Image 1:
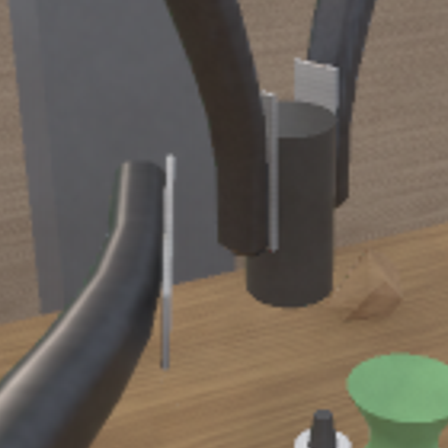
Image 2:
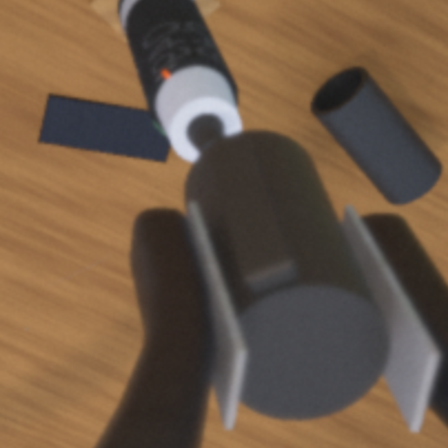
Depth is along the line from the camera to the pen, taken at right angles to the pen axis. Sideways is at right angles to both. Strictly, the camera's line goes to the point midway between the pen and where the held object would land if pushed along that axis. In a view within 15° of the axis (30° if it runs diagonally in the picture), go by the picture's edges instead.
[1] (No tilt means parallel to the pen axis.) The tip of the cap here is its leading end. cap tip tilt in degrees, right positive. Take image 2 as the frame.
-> 3

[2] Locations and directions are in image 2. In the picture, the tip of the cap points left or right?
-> right

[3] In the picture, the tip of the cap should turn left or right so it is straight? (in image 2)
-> left

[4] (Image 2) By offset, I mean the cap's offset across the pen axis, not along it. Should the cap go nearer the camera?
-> No

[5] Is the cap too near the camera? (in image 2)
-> Yes
